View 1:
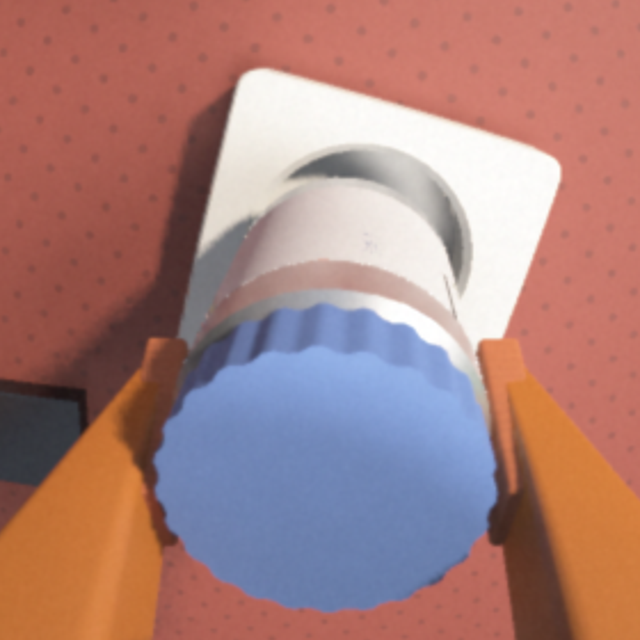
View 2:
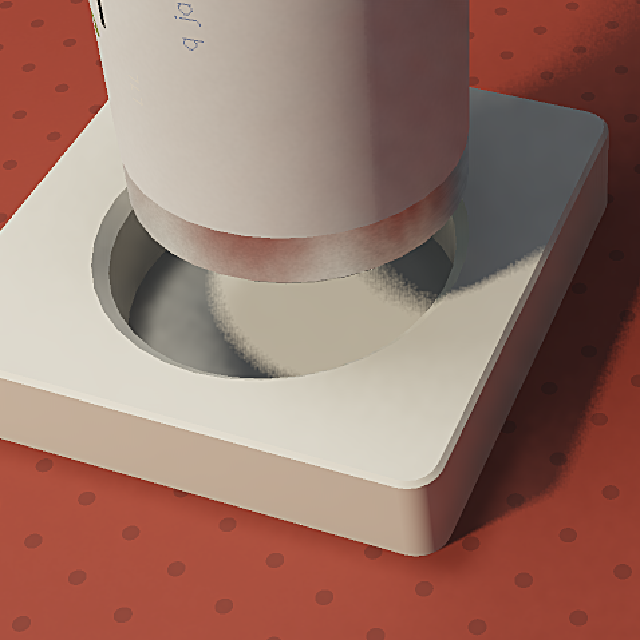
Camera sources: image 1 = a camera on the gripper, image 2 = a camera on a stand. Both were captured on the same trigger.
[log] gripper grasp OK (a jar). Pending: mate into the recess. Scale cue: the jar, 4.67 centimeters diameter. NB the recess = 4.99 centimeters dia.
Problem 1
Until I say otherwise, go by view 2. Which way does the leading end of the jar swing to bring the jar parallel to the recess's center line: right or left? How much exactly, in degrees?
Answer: right, 4°
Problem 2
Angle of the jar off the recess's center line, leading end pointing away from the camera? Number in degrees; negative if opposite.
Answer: -2
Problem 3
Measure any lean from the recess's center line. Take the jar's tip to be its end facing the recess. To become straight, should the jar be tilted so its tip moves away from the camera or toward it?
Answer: It should be tilted so its tip moves away from the camera.
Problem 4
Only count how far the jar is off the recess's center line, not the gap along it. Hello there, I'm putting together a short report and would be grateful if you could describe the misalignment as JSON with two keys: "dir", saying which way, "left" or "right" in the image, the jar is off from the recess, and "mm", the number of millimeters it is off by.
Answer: {"dir": "right", "mm": 4.2}
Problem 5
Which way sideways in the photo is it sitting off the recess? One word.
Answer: right
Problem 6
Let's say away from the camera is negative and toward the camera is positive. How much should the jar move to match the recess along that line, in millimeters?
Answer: +0.6 mm
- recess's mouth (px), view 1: (358, 257)
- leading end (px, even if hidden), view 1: (343, 278)
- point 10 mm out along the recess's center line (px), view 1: (360, 270)
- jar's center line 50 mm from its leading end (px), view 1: (332, 397)
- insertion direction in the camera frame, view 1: [-0.01, -0.32, 0.95]
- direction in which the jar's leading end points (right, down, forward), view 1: [0.03, -0.37, 0.93]
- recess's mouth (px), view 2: (281, 238)
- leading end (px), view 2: (300, 180)
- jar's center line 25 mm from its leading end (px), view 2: (285, 26)
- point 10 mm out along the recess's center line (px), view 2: (271, 186)
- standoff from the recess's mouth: 9.7 mm
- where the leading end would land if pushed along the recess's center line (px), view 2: (309, 230)
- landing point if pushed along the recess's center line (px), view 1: (342, 264)
